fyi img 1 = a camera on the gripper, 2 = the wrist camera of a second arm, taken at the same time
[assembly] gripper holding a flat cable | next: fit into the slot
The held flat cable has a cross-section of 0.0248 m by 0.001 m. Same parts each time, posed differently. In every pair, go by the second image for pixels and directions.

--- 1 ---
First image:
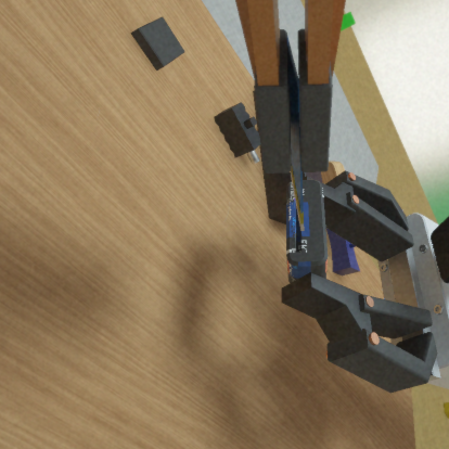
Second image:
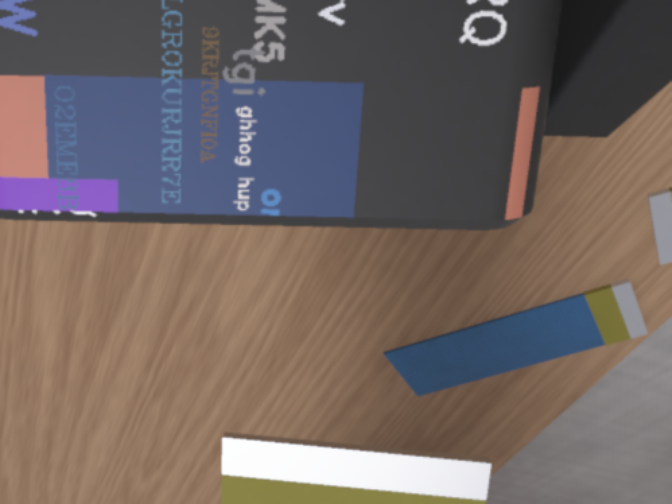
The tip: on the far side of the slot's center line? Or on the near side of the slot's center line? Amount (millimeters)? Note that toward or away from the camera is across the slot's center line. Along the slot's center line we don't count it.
Far side, 1.2 mm
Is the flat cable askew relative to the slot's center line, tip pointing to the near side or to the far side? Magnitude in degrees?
0°
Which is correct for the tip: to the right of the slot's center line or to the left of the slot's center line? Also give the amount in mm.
Right, 8.0 mm
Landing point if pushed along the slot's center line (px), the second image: x=376, y=185
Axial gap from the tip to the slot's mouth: 25.9 mm

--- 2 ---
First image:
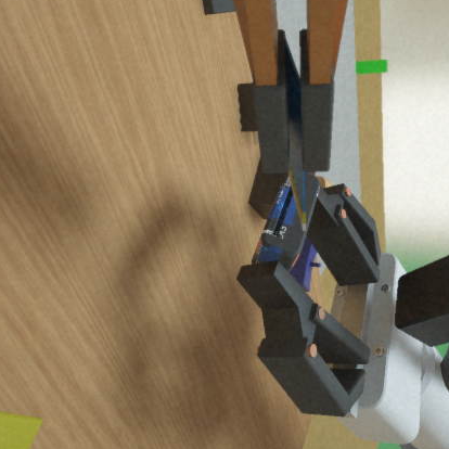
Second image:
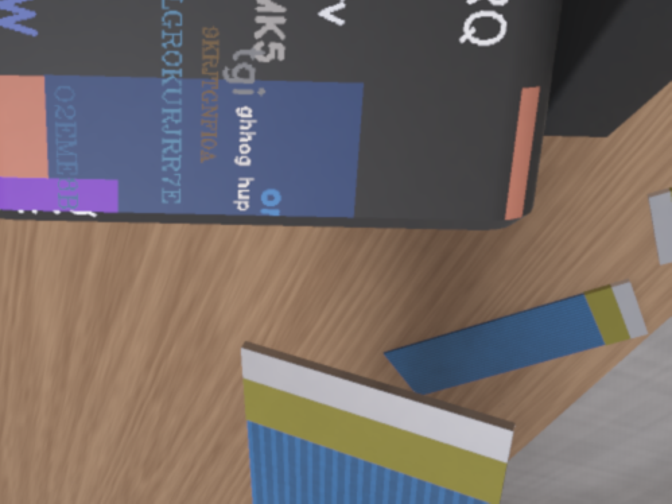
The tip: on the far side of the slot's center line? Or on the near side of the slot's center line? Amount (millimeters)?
Near side, 1.1 mm
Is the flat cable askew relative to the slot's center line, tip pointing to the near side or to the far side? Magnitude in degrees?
Near side, 17°
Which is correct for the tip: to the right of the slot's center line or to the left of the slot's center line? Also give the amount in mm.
Right, 8.7 mm
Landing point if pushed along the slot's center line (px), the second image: x=386, y=194
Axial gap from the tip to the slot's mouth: 17.6 mm

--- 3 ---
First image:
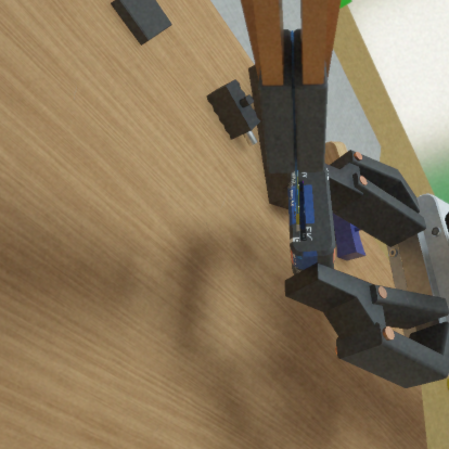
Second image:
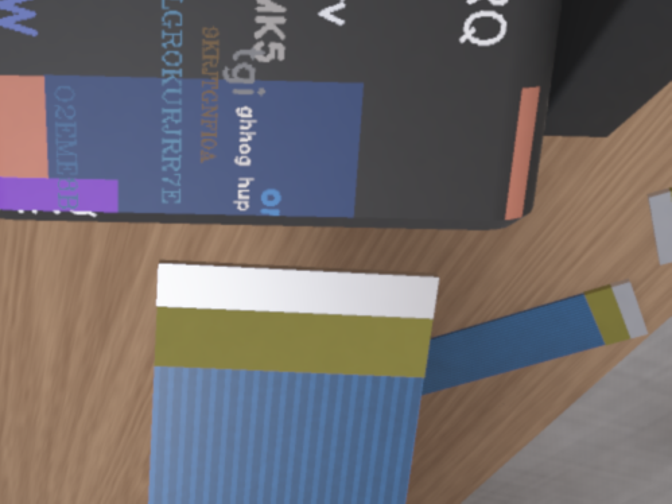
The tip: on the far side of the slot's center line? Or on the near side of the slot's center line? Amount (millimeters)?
Far side, 1.5 mm
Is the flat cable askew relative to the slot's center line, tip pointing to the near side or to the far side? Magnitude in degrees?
Far side, 1°
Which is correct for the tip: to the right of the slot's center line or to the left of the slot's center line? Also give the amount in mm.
Right, 2.0 mm
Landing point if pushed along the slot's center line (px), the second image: x=304, y=179
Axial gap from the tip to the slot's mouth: 8.3 mm

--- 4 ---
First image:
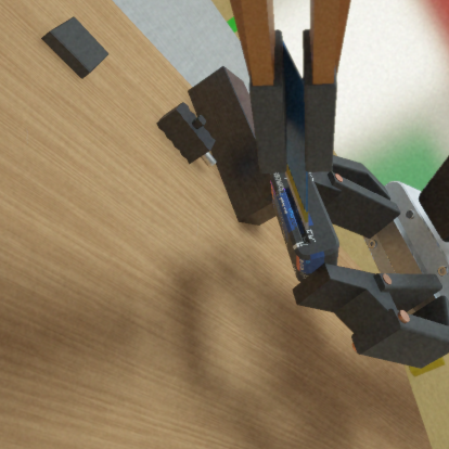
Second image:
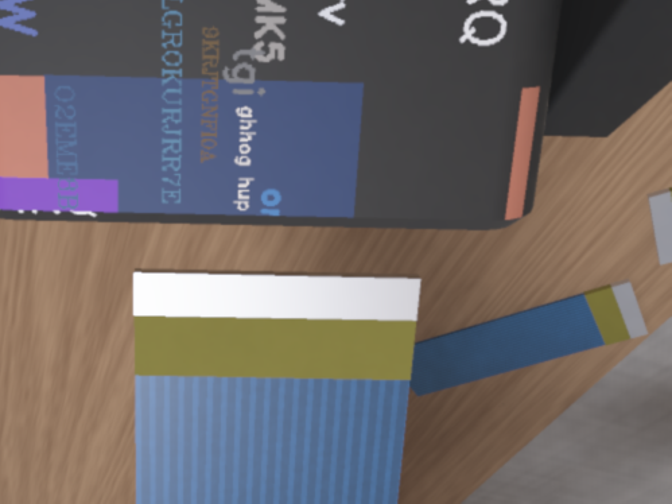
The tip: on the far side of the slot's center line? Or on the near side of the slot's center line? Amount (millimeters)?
Near side, 0.1 mm
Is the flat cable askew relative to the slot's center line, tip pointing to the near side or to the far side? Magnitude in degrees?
0°
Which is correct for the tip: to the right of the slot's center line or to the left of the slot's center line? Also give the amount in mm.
Right, 0.1 mm
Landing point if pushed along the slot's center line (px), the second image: x=281, y=183
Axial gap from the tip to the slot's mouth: 8.2 mm

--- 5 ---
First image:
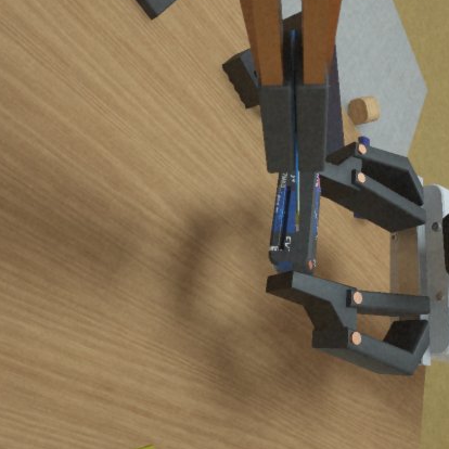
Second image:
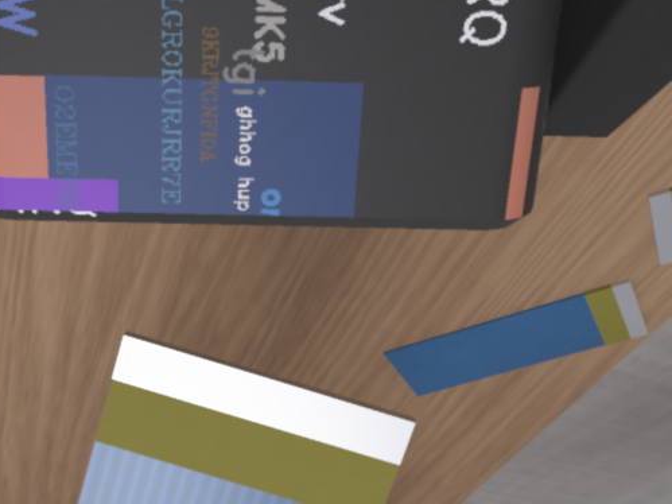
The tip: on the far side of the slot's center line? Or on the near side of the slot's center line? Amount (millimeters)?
Near side, 6.5 mm
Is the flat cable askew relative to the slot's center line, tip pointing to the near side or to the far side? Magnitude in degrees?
Far side, 5°
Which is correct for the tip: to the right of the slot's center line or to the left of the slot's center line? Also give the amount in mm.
Left, 0.2 mm
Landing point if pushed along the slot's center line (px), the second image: x=277, y=209
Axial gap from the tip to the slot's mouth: 14.6 mm

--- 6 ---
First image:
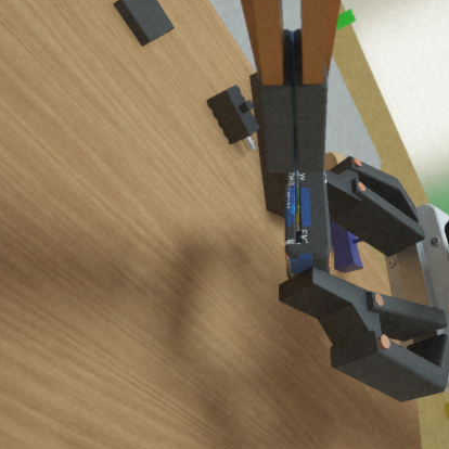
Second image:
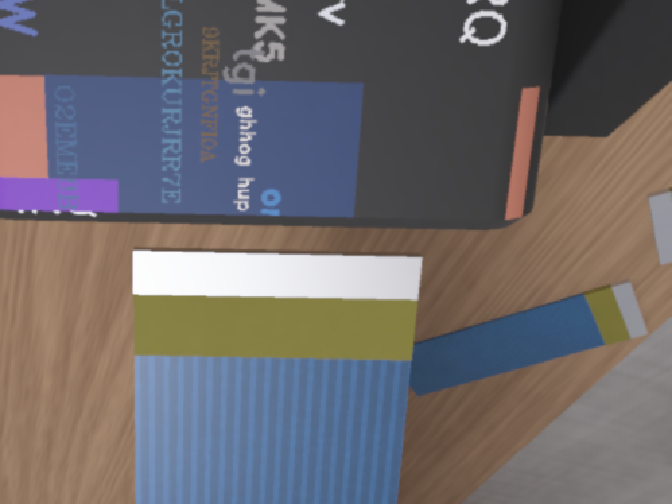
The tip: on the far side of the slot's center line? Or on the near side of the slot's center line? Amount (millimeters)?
0.0 mm
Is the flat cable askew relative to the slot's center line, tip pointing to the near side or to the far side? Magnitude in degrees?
0°
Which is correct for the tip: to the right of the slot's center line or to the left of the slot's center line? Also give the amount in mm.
0.0 mm
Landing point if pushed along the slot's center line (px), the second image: x=281, y=183
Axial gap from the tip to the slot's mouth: 6.2 mm
